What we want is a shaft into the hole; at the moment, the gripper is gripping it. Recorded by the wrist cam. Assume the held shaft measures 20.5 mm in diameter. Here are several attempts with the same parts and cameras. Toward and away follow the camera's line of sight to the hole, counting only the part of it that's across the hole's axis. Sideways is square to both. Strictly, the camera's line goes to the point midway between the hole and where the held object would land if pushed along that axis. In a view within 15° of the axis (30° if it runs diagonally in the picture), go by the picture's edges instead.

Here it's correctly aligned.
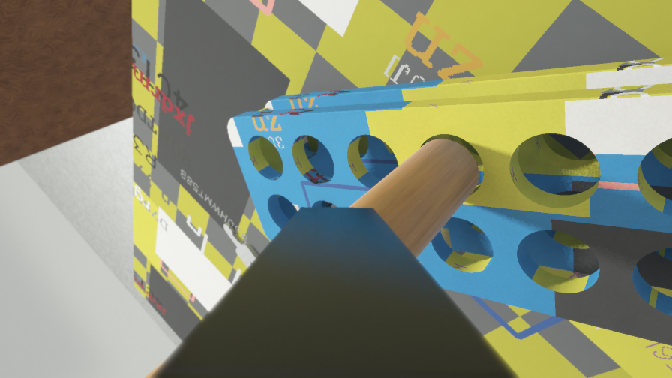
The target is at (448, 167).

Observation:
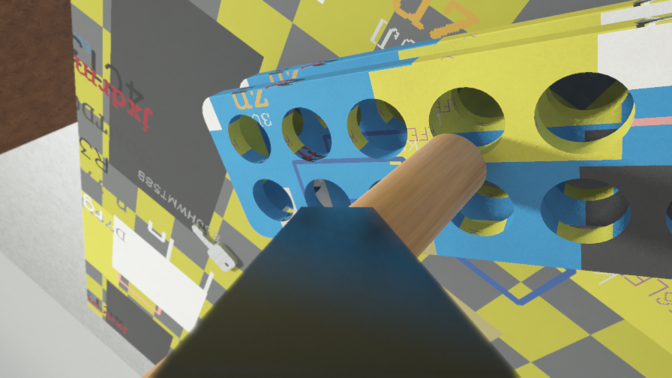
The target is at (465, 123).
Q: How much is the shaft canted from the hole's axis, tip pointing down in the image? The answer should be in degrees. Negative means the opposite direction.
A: -3
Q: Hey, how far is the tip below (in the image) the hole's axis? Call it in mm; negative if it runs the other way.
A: 12

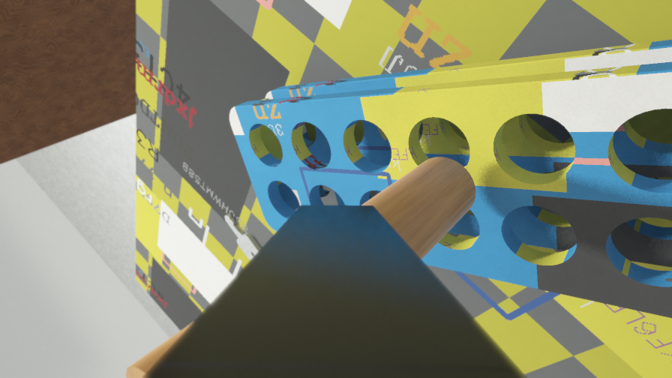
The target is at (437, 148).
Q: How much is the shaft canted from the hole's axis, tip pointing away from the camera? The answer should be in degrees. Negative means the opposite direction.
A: 5

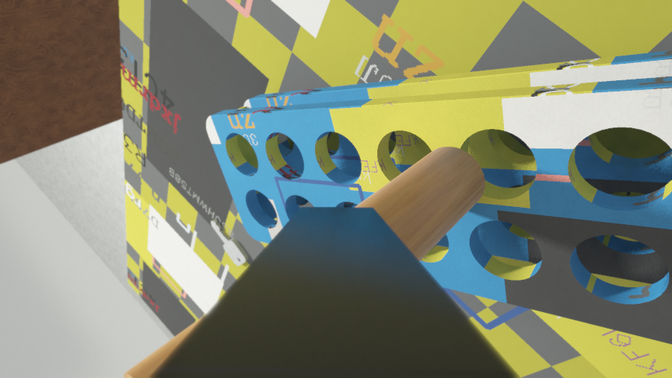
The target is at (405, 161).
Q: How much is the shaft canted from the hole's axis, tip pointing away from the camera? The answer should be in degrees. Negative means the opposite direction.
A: 0
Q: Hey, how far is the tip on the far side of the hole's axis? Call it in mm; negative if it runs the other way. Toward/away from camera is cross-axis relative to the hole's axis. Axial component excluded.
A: -9

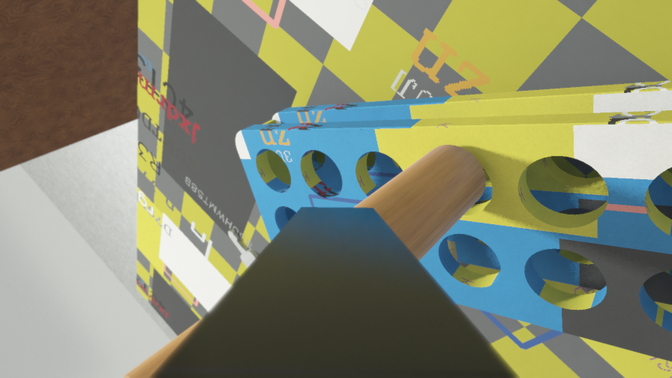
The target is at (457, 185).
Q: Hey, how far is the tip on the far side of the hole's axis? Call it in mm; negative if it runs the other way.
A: -4

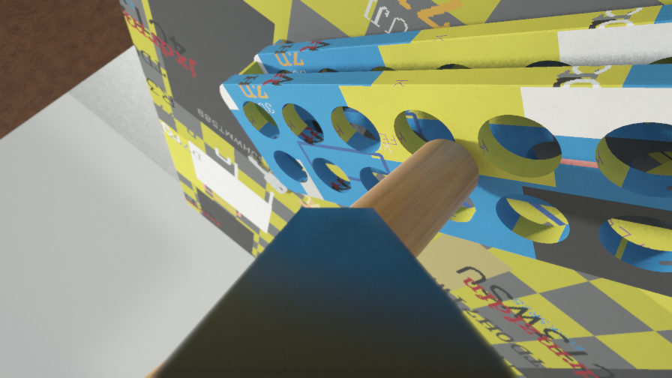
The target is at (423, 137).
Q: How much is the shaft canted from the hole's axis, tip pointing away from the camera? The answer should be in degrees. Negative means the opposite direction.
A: 18
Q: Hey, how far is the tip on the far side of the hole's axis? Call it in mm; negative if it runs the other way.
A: 0

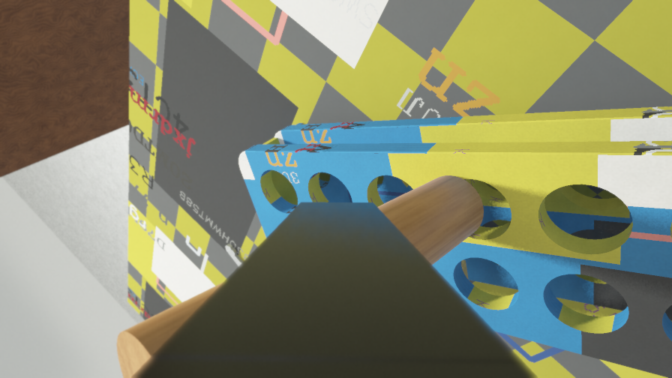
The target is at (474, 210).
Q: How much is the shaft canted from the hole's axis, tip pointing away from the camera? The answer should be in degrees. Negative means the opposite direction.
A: 8
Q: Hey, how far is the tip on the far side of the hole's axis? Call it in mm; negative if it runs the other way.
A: 2

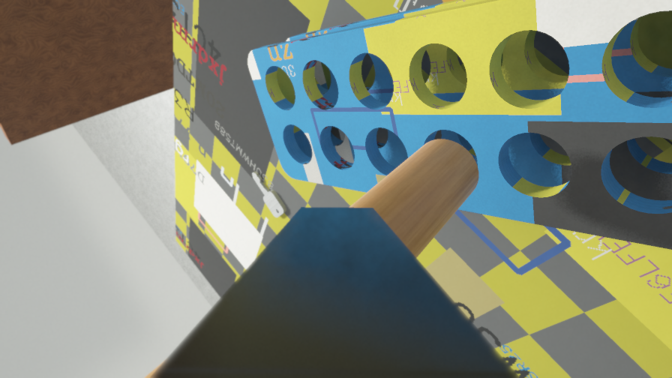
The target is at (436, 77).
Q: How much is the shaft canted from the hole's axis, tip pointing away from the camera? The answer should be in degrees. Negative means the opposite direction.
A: 6
